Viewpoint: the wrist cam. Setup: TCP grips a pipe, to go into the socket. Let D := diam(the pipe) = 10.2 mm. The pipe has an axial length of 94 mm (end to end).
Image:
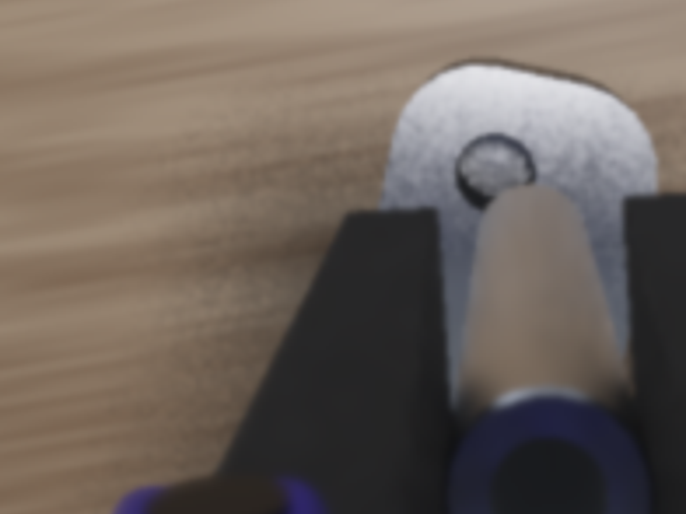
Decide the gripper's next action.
Move the pipe 4.1 mm left and 1.2 mm down in the image. Then slide it straight in.

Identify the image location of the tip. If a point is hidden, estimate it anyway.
[532, 239]

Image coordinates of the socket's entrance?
[495, 173]

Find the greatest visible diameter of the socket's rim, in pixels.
82 px

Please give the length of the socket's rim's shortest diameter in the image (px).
80 px

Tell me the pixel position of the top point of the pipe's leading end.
[532, 184]

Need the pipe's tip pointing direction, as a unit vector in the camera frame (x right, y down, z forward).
[0.04, 0.08, 1.00]

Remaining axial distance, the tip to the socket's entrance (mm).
Can't tell exactly from nearly end-on: about 68 to 96 mm. A look from the side would help.

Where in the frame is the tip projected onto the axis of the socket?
[487, 252]

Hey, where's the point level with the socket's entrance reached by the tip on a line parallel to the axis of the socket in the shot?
[527, 164]
